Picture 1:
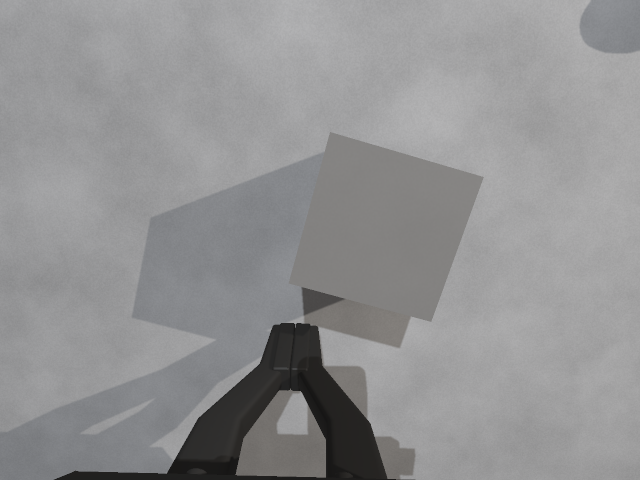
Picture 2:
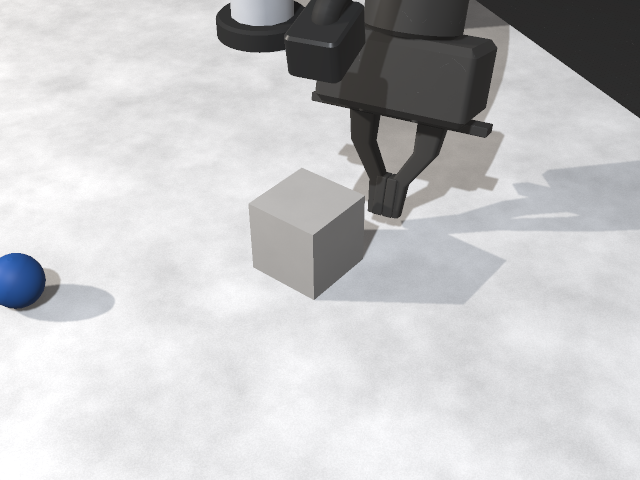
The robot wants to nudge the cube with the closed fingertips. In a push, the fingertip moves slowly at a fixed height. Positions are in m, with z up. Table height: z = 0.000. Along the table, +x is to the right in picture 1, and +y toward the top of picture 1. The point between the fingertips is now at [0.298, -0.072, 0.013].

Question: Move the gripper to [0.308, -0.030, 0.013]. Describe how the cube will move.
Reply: It slides, and turns clockwise by about 15° (seen from above).

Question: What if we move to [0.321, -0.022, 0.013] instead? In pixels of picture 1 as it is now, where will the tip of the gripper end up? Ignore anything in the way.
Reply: [344, 224]
